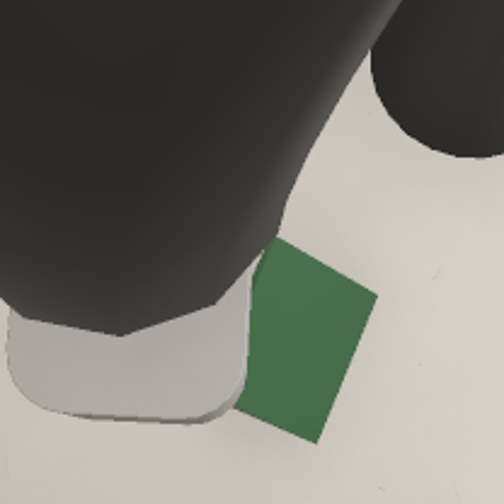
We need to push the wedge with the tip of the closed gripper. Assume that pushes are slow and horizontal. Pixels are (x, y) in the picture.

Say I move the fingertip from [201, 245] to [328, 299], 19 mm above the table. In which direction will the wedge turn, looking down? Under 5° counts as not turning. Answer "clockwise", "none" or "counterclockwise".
clockwise
